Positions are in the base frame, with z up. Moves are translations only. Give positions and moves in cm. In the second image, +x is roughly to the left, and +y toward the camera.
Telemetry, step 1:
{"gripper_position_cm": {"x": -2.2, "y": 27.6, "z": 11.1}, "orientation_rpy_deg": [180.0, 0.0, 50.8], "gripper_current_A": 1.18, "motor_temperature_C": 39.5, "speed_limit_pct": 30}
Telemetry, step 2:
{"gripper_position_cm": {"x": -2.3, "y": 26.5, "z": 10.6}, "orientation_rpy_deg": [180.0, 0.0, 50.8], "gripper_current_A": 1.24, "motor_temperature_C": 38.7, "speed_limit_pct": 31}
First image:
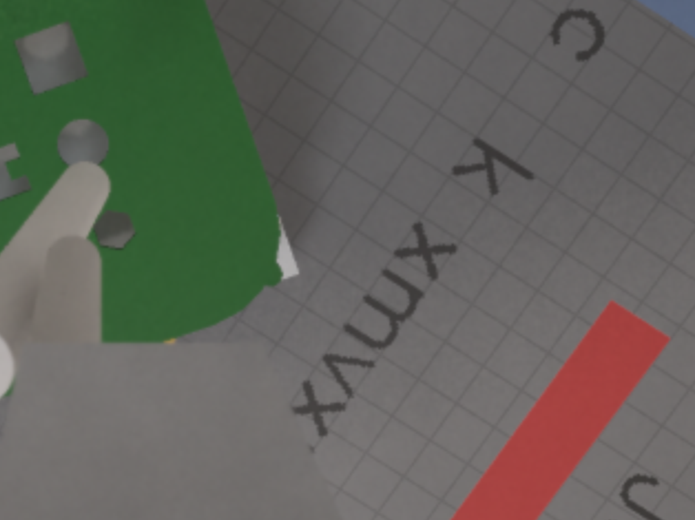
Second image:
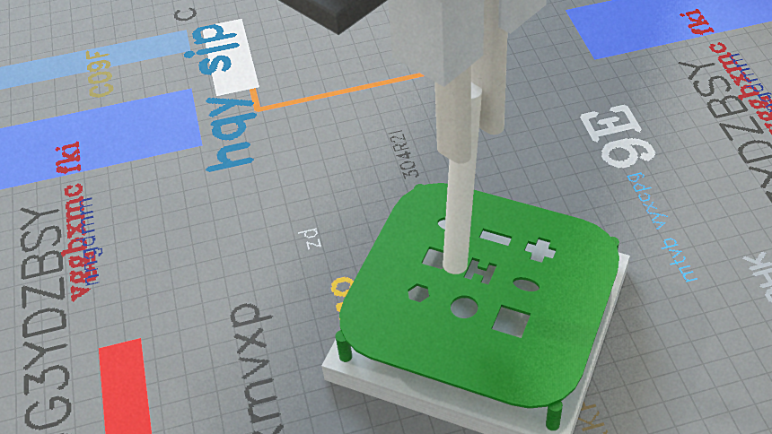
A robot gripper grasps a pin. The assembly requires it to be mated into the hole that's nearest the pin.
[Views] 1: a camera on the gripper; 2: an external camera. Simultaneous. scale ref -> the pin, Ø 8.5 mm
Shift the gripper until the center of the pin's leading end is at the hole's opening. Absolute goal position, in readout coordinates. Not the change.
{"x": -2.6, "y": 26.6, "z": 8.3}
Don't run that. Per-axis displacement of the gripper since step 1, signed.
{"x": -0.1, "y": -1.1, "z": -0.5}
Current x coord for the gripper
-2.3 cm
